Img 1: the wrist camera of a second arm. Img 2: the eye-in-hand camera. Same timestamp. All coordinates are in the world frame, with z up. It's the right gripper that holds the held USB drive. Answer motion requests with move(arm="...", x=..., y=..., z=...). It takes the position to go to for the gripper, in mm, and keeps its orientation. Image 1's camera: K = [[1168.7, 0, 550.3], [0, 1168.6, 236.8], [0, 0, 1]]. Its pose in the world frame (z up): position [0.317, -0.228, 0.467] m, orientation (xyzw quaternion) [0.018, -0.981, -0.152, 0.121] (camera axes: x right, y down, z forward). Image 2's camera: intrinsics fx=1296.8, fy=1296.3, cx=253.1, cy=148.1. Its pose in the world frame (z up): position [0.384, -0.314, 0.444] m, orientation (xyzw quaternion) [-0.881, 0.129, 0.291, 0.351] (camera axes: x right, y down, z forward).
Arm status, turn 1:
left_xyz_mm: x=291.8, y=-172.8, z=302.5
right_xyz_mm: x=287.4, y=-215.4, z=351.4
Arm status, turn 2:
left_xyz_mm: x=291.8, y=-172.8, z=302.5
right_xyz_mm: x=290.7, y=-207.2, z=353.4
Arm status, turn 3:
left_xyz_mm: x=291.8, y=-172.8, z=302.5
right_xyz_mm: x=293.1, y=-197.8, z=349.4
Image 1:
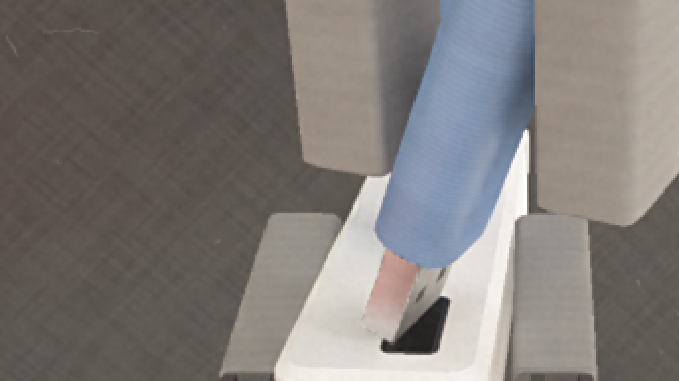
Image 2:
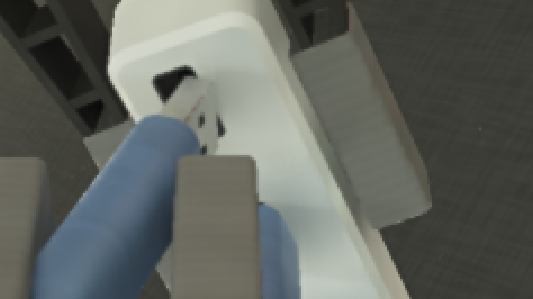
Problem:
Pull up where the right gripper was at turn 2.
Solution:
x=290.7, y=-207.2, z=353.4
